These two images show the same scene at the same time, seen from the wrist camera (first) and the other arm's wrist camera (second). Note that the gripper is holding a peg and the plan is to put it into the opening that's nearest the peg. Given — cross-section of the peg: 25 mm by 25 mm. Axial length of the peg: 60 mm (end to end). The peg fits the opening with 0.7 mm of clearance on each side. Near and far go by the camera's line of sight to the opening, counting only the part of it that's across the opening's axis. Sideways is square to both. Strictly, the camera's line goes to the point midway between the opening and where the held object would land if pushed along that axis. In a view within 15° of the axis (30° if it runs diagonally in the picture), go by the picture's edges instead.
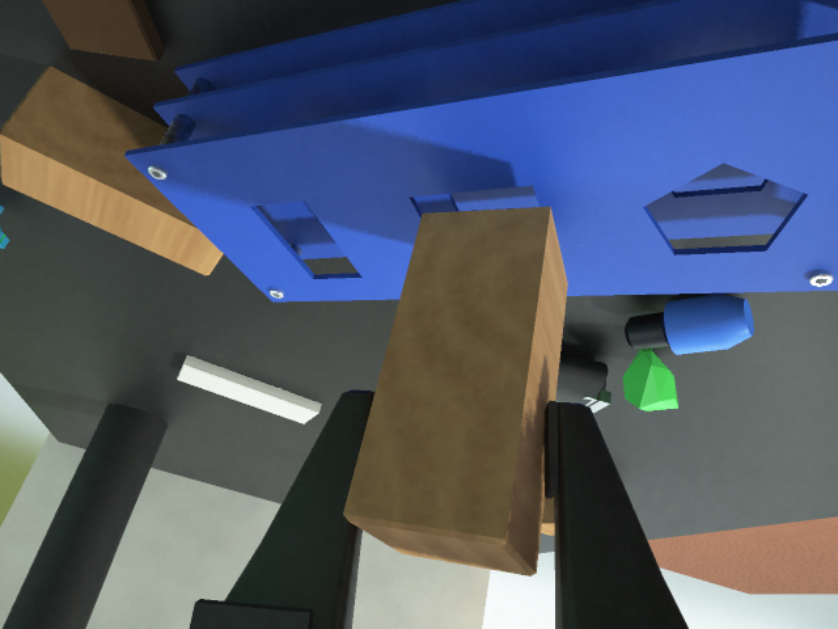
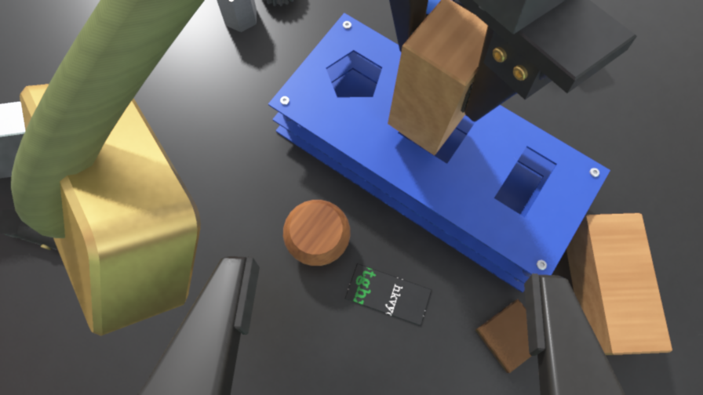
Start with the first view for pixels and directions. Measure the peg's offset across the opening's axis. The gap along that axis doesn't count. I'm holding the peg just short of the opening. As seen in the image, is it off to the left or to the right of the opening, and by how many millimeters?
To the right, 3.3 mm

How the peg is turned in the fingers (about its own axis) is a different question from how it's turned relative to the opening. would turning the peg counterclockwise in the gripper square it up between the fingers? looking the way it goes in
no

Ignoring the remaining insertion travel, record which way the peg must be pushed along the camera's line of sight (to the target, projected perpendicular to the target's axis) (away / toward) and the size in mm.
Away, 5.3 mm

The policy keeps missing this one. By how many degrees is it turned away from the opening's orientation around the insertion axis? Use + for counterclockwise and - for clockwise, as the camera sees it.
-2°

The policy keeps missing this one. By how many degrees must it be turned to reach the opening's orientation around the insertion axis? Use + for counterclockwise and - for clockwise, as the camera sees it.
2°

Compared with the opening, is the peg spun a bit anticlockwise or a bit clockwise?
clockwise
